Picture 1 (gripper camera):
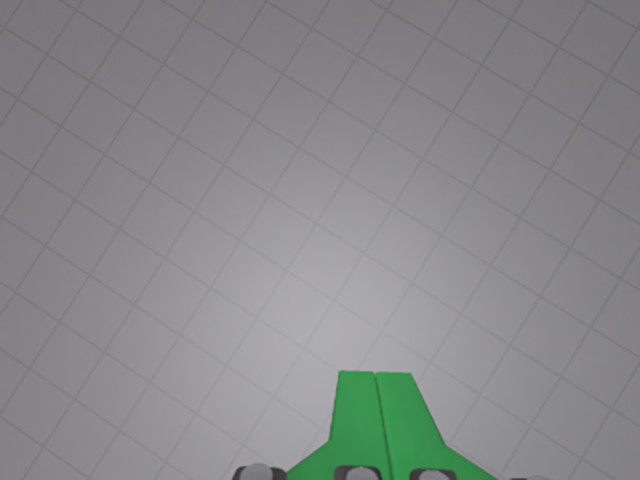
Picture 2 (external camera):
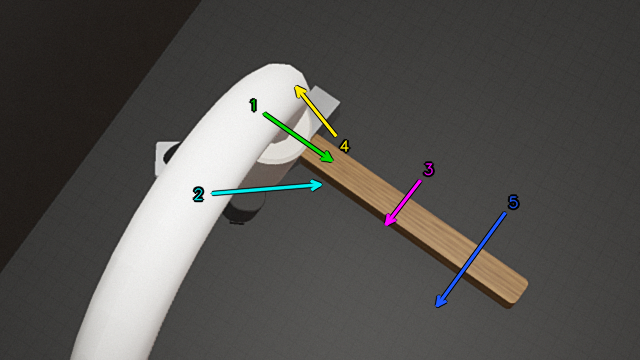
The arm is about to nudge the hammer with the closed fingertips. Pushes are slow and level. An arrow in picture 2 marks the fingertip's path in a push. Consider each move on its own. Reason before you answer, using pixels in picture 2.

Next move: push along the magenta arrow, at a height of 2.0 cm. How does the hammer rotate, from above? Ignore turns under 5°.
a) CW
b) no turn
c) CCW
Center of mass: (311, 145)
Path: (419, 180) to (386, 223)
Looking along the push, its line passes 10.7 cm left of the center of mass.
Pushing on the left turns it clockwise.
Answer: a

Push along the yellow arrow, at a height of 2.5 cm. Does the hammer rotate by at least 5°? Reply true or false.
Center of mass: (311, 145)
Path: (335, 135) to (296, 87)
Looking along the push, its line passes 2.3 cm right of the center of mass.
Pushing on the right turns it counterclockwise.
Answer: true

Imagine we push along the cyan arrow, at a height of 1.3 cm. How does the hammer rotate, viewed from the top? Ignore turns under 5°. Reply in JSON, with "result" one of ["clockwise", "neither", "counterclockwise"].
Center of mass: (311, 145)
Path: (212, 193) to (320, 184)
Looking along the push, its line passes 4.1 cm right of the center of mass.
Pushing on the right turns it counterclockwise.
Answer: {"result": "counterclockwise"}
